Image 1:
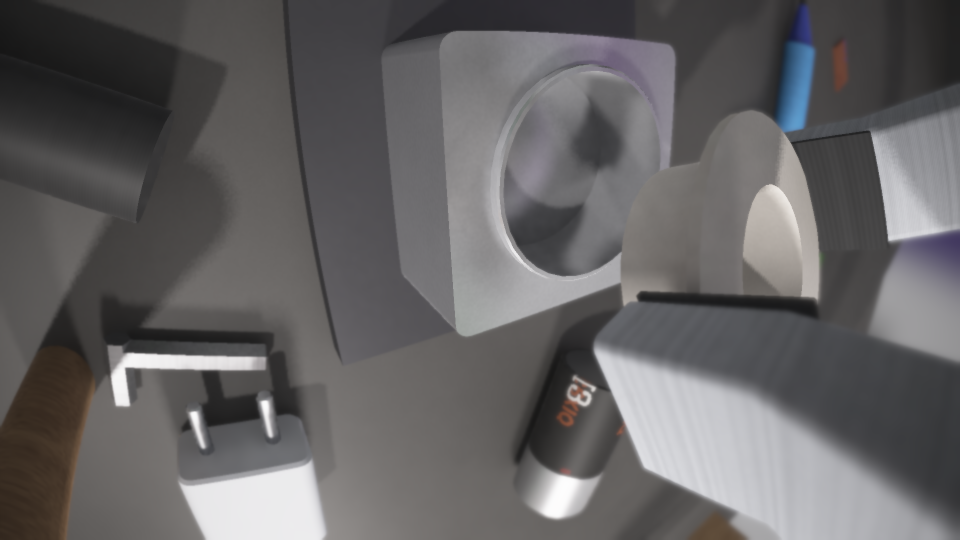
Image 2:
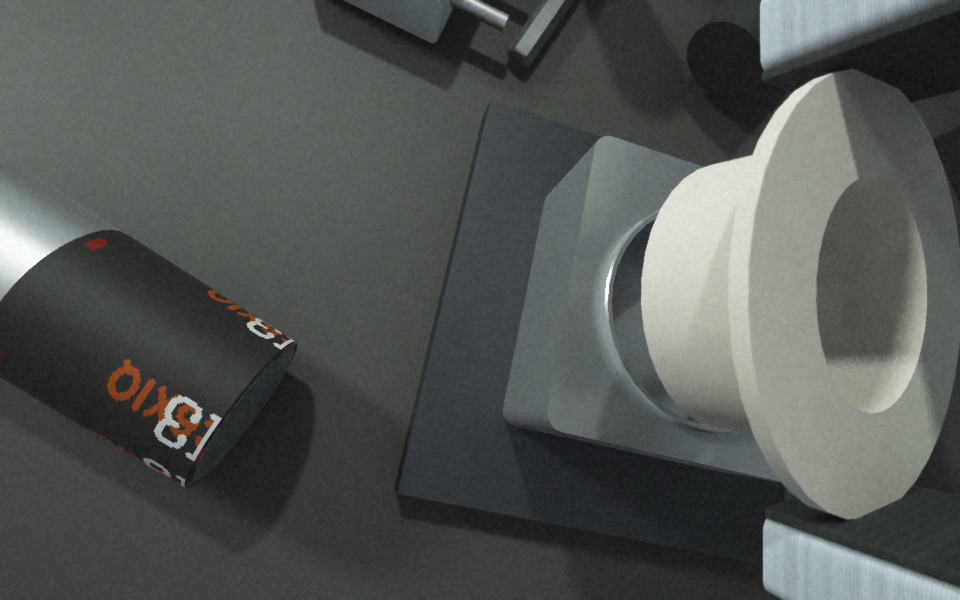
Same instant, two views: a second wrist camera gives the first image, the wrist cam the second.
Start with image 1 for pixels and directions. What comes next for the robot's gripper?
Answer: Swing the gripped bushing's rear end 21 degrees toward the bottom of the picture and 4 degrees to the far side, pivoting on its leading end. Move the gripped bushing 9.9 mm toward the top of the picture and 9.4 mm to the near side. Then slide it straight in.
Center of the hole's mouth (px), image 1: [593, 177]
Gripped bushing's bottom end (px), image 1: [686, 270]
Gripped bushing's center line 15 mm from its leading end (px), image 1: [758, 270]
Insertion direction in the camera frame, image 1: [-0.49, -0.37, 0.79]
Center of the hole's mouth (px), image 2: [714, 312]
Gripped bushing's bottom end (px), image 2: [731, 295]
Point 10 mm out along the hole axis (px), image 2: [751, 303]
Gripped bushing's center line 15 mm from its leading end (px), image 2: [844, 294]
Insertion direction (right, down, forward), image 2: [-0.22, 0.19, 0.96]
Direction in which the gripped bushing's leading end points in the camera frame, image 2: [-0.52, 0.00, 0.85]
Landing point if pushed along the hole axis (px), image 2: [651, 318]
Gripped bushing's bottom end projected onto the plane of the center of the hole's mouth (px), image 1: [605, 232]
